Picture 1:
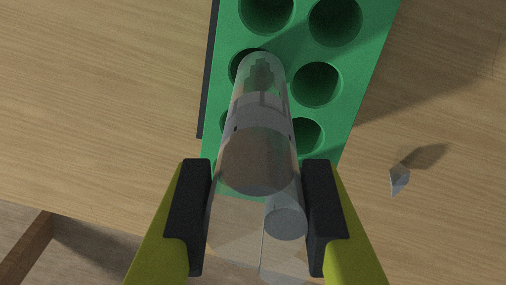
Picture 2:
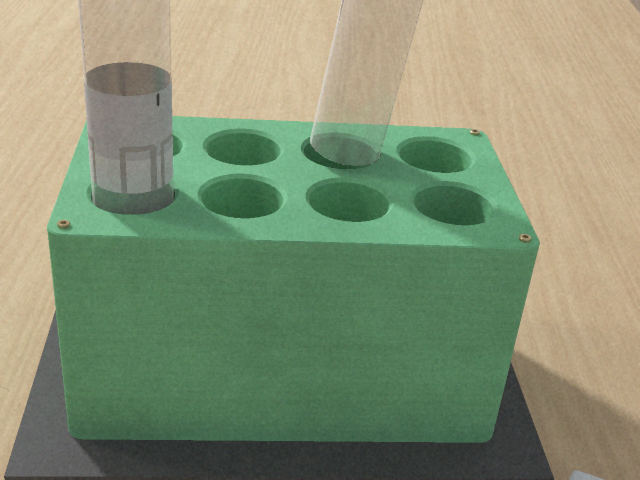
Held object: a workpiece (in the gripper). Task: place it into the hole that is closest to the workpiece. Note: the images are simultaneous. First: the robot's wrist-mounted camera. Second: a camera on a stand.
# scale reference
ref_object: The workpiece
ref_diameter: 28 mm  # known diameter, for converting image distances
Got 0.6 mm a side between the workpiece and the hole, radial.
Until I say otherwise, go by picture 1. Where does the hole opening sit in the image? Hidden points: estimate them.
(254, 72)
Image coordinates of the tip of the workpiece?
(260, 74)
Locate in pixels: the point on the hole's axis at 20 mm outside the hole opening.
(250, 86)
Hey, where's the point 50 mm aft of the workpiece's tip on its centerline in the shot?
(259, 104)
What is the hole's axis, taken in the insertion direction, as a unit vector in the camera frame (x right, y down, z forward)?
[0.10, -0.55, 0.83]
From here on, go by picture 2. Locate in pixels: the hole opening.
(340, 150)
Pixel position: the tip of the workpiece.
(344, 148)
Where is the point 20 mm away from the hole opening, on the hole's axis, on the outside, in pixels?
(345, 103)
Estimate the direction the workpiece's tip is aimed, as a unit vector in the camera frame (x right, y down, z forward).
[-0.21, 0.80, 0.56]
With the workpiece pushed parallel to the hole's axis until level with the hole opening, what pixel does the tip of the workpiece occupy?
(344, 155)
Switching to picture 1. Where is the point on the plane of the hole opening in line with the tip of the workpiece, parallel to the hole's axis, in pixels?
(261, 72)
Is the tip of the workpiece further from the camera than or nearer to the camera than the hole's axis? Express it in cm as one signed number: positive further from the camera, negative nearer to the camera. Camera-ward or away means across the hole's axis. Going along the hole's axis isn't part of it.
-0.10
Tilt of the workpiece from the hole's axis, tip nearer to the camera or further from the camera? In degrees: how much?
further, 7.4°
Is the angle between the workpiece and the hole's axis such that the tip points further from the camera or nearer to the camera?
further
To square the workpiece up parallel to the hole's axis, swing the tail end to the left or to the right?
left
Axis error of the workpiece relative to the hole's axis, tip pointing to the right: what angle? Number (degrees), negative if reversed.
-2.6
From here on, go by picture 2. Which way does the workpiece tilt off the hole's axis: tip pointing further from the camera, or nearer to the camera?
further
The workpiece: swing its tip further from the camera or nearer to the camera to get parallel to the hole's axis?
nearer
